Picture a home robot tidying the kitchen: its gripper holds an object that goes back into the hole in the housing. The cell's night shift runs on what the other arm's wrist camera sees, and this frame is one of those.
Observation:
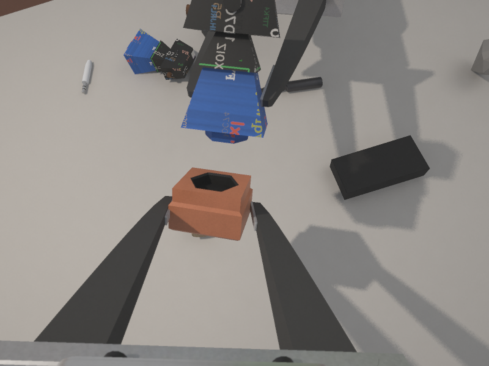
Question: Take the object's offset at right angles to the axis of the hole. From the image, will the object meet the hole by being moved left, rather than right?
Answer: Yes
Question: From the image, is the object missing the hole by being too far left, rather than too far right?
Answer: No
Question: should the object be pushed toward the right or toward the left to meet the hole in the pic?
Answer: toward the left
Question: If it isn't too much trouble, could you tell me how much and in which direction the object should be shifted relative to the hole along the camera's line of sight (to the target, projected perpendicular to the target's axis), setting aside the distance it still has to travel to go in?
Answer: 3.6 mm toward the camera
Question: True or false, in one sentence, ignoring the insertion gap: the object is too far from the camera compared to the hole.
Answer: True, it is too far from the camera.
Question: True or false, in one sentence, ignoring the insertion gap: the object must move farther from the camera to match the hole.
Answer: False, it must not move farther from the camera.
